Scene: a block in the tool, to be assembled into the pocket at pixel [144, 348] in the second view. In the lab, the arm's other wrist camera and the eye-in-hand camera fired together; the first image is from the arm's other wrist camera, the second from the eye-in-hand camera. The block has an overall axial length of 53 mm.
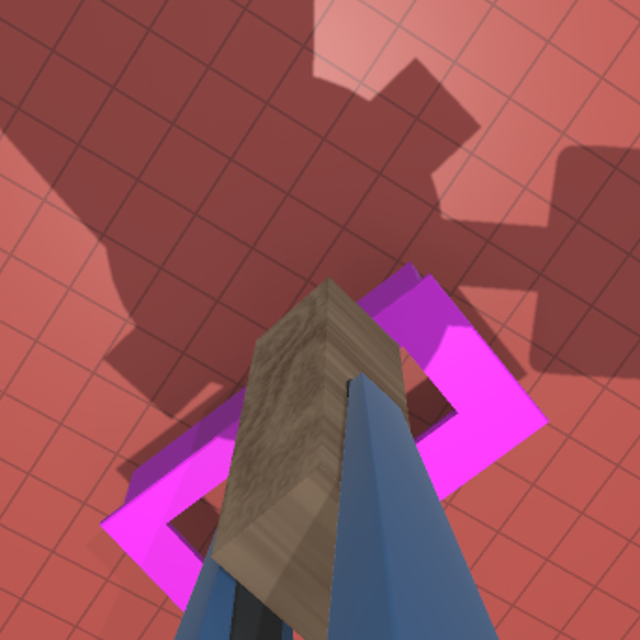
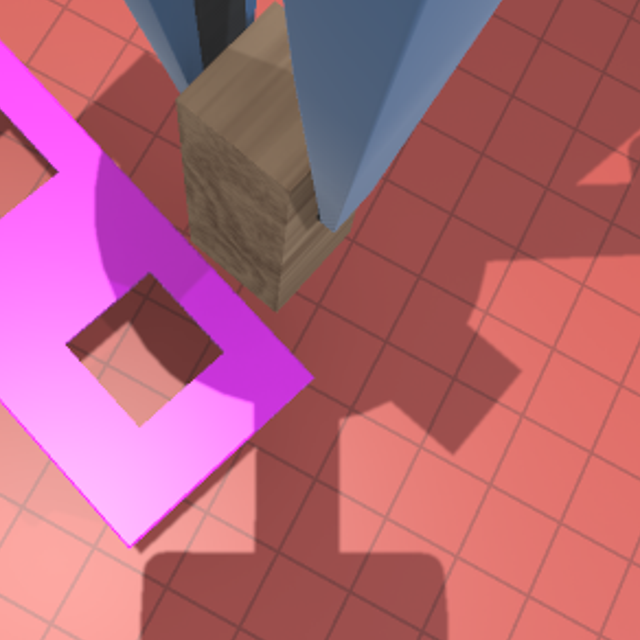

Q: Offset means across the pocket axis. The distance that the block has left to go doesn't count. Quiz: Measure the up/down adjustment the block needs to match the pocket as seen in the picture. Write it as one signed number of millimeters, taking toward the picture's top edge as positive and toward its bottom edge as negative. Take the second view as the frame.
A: -16.9 mm

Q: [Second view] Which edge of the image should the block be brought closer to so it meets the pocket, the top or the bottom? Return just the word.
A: bottom

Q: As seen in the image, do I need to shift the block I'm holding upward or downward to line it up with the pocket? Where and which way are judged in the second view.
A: downward

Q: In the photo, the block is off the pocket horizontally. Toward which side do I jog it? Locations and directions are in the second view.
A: The left side

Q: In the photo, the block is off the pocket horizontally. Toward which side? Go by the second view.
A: The right side

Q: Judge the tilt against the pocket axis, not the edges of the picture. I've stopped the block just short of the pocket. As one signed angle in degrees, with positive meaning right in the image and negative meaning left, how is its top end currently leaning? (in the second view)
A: -3°

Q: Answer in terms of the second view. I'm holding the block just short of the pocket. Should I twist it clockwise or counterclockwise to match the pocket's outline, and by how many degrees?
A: Clockwise, 6 degrees.

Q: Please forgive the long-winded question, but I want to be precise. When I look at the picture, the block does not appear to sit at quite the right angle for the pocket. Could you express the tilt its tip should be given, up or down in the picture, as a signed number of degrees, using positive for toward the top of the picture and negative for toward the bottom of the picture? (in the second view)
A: +4°

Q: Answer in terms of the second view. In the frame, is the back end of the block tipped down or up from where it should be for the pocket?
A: up
